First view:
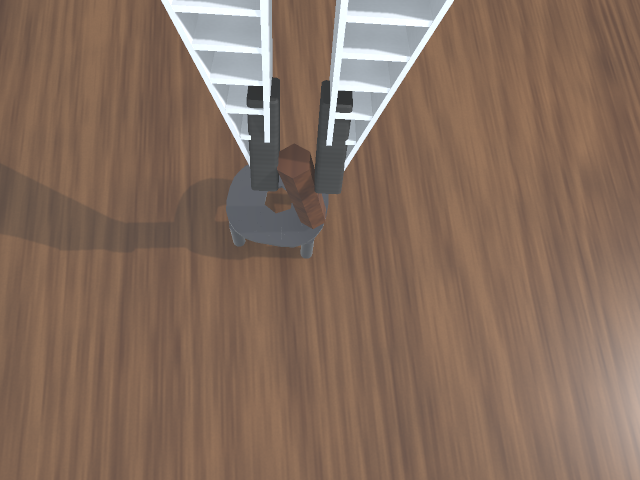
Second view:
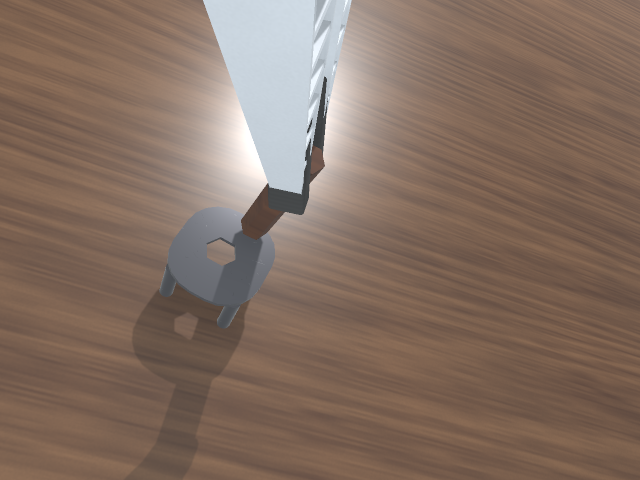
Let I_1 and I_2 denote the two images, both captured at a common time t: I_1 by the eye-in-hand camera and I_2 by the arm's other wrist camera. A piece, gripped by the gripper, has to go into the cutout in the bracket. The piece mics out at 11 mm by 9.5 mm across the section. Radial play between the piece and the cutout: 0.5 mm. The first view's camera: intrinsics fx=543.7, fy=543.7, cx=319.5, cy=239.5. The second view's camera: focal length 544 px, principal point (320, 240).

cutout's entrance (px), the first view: (278, 199)
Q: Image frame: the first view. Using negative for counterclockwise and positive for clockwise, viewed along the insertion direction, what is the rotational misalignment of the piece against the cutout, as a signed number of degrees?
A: -8°
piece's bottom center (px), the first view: (313, 215)
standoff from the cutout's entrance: 3.1 mm
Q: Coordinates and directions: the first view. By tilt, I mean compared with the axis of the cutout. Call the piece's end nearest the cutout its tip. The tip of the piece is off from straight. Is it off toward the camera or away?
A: away
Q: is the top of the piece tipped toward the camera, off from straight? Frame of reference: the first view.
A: yes
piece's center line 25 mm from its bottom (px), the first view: (305, 194)
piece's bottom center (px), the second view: (254, 226)
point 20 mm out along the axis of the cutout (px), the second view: (234, 221)
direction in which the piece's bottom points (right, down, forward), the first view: [0.10, 0.25, 0.96]
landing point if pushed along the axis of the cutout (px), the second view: (251, 230)
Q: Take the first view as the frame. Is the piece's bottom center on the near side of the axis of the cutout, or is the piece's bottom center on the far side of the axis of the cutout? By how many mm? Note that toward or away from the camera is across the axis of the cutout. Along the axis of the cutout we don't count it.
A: 7.5 mm to the near side
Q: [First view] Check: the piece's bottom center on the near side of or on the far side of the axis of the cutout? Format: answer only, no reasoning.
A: near side
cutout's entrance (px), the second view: (221, 251)
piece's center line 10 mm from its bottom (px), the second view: (262, 216)
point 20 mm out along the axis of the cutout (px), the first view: (278, 176)
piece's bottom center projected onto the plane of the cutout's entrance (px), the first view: (313, 218)
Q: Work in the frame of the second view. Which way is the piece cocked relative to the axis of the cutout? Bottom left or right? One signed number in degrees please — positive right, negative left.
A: -6
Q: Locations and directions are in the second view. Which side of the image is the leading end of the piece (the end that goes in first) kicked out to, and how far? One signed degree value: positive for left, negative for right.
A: 6°
